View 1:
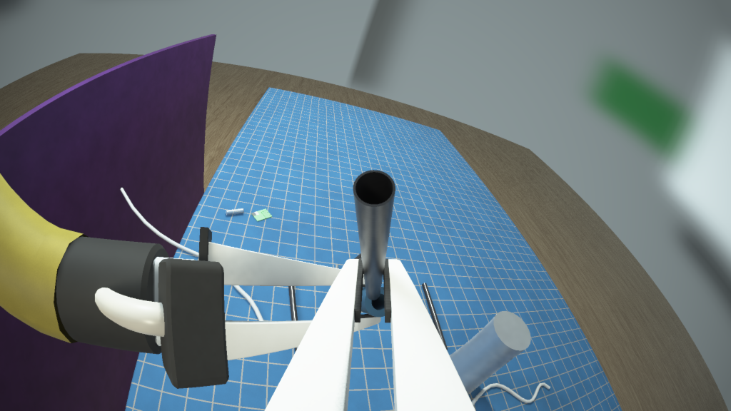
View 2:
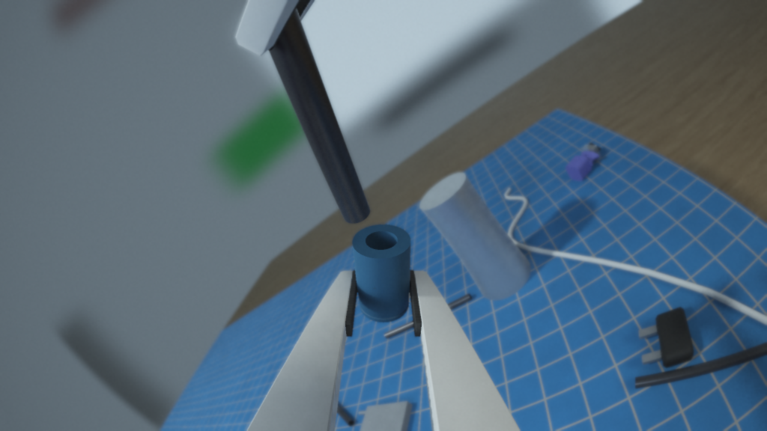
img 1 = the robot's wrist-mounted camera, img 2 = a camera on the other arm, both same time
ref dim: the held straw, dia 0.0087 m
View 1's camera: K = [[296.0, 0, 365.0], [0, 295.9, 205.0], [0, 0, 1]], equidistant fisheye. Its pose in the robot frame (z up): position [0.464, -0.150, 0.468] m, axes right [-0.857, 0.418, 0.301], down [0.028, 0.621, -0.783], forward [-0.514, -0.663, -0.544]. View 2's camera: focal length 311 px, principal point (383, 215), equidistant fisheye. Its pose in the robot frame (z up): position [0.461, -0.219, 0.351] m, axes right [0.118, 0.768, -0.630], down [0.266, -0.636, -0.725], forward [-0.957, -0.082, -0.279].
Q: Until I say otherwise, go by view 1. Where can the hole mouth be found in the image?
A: (379, 301)
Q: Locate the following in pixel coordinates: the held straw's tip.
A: (373, 293)
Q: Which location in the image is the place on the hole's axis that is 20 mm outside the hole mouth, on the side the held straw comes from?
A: (389, 303)
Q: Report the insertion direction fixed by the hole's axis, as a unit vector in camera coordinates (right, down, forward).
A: [-0.24, 0.26, 0.93]
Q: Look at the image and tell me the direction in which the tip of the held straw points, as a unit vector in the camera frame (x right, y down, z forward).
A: [0.02, 0.44, 0.90]
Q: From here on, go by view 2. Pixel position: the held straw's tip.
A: (356, 213)
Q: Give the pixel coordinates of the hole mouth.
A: (381, 240)
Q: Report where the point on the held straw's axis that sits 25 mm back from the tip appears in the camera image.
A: (329, 147)
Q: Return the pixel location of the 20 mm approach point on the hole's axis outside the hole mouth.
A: (379, 190)
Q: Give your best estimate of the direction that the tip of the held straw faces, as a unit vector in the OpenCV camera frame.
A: [0.23, 0.67, 0.70]
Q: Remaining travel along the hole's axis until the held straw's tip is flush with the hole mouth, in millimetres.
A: 17 mm
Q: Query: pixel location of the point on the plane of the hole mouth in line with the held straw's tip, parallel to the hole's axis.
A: (360, 256)
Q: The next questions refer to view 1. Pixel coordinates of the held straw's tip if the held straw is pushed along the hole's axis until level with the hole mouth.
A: (366, 292)
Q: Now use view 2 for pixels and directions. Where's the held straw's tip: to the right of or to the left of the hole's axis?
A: left
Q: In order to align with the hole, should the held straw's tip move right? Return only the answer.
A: yes
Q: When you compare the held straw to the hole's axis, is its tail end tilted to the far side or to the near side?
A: near side
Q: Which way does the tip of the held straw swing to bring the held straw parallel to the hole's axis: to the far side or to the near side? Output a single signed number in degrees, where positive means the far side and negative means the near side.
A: -14
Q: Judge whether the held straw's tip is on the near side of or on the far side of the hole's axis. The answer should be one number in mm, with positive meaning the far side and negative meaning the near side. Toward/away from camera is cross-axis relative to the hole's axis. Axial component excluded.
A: -9
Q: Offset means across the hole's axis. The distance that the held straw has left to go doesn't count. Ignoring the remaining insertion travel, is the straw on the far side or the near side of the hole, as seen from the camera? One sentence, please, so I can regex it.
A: It is on the near side.
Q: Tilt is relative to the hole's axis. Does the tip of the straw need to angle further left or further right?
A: Further left
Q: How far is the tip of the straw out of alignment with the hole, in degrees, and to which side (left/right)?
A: 12 degrees, right
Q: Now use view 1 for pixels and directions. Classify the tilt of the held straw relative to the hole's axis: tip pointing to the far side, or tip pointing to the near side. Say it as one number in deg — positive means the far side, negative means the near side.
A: 17
